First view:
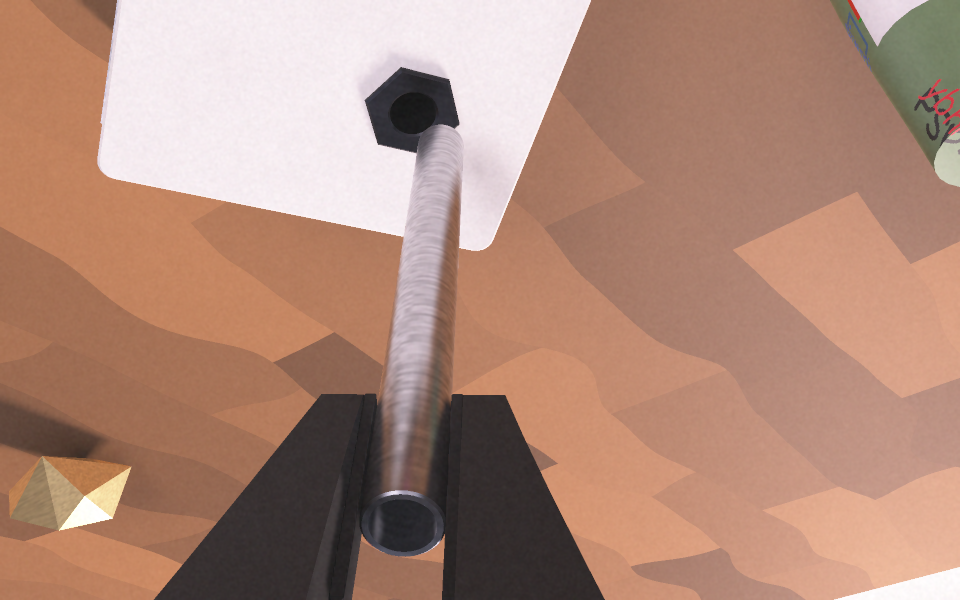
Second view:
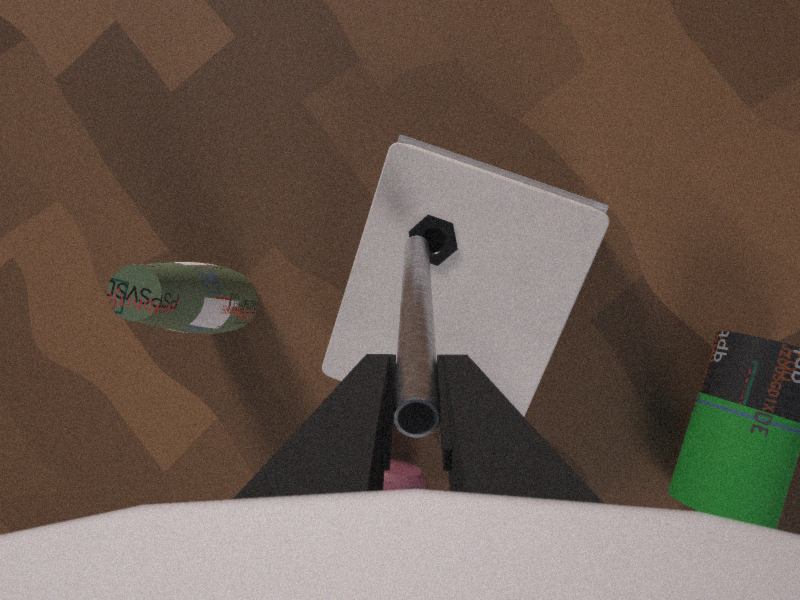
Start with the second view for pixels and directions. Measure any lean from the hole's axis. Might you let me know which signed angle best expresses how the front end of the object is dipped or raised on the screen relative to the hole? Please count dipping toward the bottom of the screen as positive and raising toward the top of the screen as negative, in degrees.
-8°
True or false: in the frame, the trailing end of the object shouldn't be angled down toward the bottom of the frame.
True
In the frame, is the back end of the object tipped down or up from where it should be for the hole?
down
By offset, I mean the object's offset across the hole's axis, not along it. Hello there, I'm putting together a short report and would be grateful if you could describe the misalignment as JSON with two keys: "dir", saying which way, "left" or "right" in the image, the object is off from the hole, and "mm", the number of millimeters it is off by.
{"dir": "left", "mm": 3.4}
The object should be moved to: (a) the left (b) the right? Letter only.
b
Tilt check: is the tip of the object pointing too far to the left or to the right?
left
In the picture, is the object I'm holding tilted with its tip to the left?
Yes
